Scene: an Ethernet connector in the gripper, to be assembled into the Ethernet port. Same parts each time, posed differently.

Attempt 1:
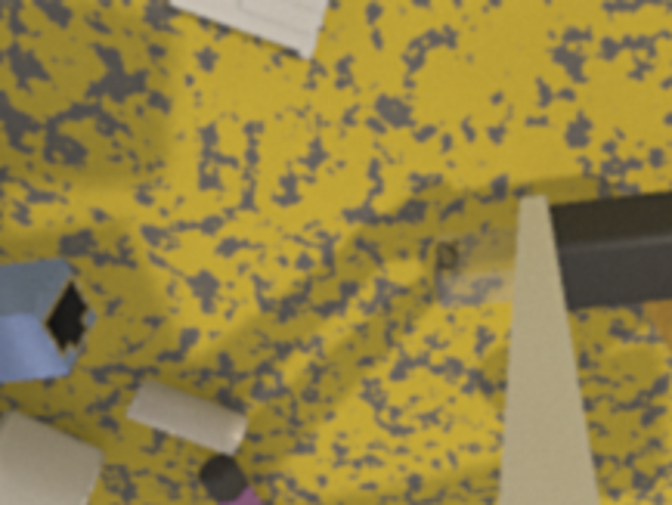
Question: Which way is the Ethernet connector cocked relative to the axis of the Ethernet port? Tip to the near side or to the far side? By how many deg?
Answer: 0 degrees
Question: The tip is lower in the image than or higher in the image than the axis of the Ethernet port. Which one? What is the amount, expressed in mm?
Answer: 0.0 mm
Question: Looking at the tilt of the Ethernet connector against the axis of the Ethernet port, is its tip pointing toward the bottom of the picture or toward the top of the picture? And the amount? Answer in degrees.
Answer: 0 degrees
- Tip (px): (438, 271)

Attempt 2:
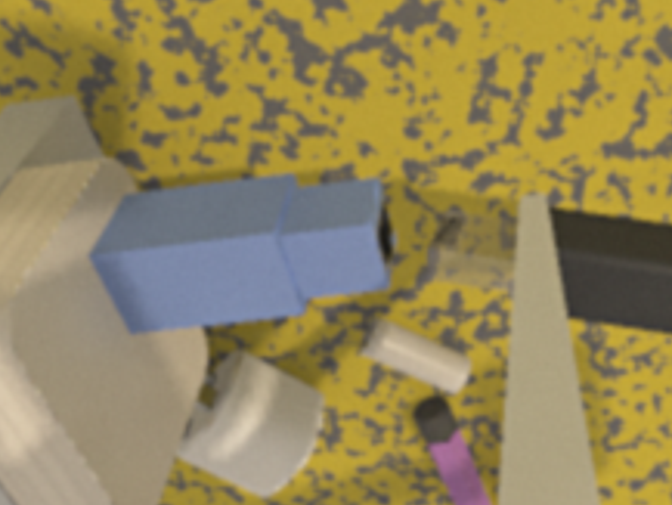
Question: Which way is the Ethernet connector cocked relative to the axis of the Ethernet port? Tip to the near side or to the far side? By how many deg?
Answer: 3 degrees to the far side
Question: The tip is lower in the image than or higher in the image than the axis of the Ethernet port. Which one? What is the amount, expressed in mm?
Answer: 3.1 mm lower
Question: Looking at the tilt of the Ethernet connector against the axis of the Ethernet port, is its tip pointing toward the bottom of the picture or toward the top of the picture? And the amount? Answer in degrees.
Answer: 15 degrees up
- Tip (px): (435, 243)

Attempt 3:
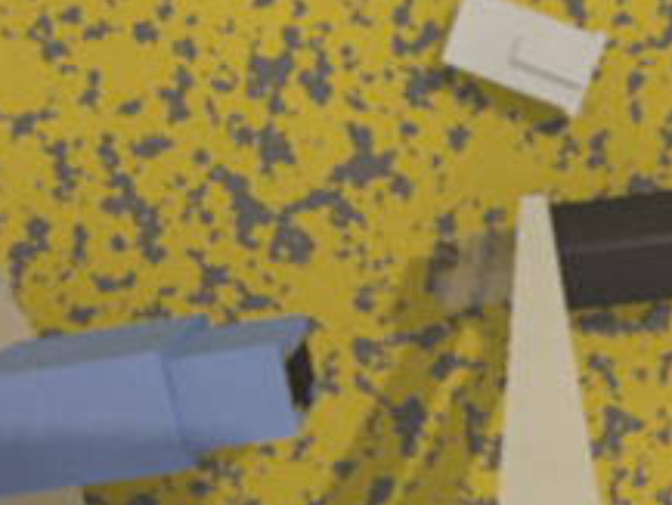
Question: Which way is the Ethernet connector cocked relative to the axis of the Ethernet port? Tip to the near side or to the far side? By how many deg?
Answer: 0 degrees
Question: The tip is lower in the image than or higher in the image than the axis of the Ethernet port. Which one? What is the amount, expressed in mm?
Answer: 12.5 mm higher
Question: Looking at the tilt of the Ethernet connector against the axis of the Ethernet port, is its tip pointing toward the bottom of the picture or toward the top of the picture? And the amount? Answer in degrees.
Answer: 2 degrees up
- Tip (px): (438, 271)

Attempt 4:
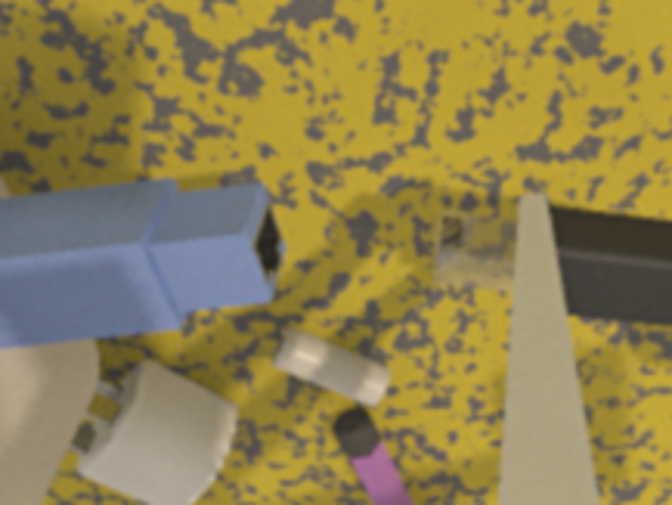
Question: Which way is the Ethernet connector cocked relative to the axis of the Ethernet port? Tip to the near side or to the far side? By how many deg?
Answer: 10 degrees to the near side
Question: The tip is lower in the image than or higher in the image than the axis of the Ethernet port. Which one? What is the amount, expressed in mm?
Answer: 4.0 mm lower
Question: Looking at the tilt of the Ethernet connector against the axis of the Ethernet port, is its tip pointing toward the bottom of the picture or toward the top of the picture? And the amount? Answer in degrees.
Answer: 13 degrees up
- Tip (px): (436, 245)

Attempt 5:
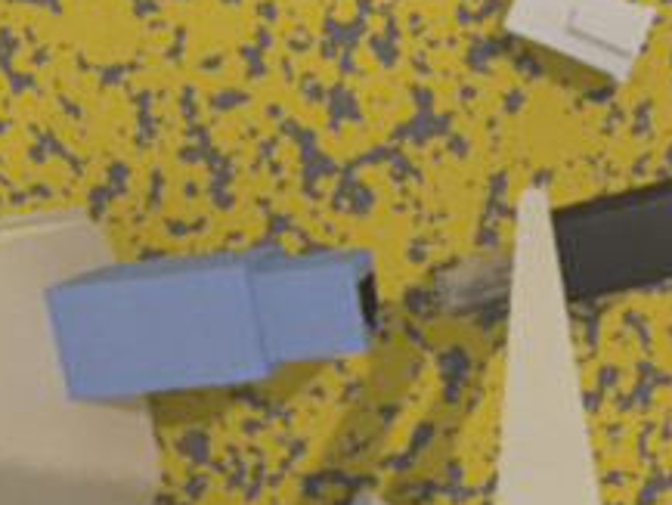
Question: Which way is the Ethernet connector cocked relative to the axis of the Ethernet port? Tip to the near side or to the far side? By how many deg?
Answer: 1 degree to the far side
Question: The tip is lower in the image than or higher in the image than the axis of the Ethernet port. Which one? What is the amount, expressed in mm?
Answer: 0.4 mm higher
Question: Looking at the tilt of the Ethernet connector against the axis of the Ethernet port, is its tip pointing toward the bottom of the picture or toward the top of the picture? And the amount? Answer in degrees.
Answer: 8 degrees down
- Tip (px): (442, 285)

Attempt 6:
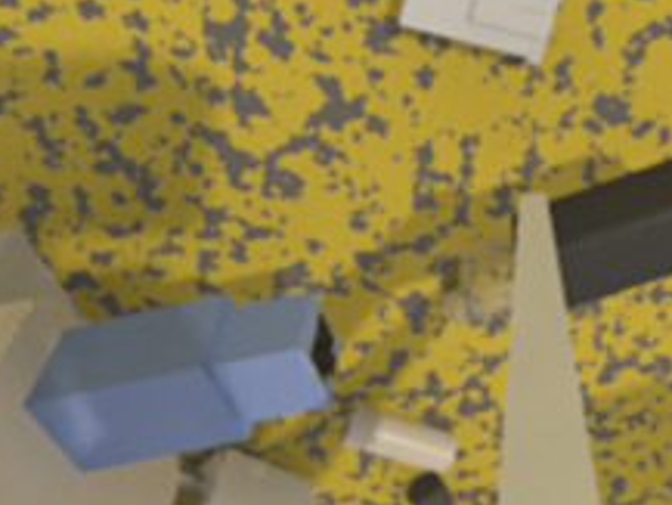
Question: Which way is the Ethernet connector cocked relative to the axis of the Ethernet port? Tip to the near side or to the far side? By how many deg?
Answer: 4 degrees to the far side
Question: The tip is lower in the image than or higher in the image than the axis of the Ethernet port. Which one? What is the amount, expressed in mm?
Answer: 4.8 mm higher
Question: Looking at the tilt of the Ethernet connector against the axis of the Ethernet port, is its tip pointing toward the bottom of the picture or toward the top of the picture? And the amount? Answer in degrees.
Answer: 6 degrees down
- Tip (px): (446, 292)

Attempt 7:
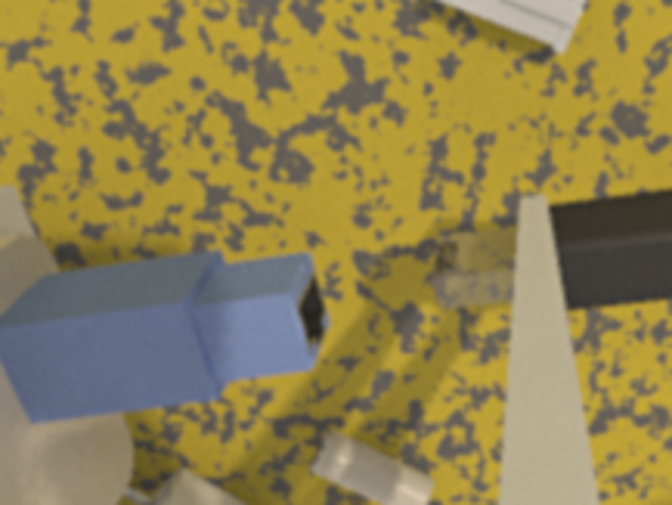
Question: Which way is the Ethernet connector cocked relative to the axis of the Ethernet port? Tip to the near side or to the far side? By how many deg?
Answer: 3 degrees to the far side
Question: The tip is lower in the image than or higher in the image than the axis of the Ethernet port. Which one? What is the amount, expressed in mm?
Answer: 3.2 mm higher
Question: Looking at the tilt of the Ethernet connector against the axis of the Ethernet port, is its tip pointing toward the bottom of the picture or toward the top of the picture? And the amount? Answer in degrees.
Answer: 1 degree up
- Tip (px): (438, 272)
